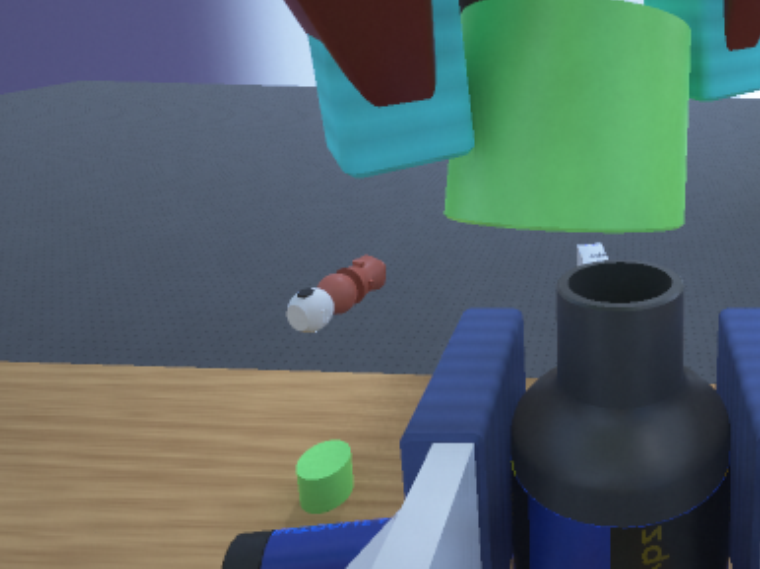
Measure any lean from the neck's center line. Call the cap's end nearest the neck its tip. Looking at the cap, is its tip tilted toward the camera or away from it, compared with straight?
toward
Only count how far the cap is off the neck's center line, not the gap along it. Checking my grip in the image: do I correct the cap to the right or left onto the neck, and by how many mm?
Right, 6 mm
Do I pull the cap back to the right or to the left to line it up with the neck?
right
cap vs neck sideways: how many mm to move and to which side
6 mm, right
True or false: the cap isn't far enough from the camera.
True
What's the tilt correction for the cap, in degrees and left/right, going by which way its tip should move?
4° right
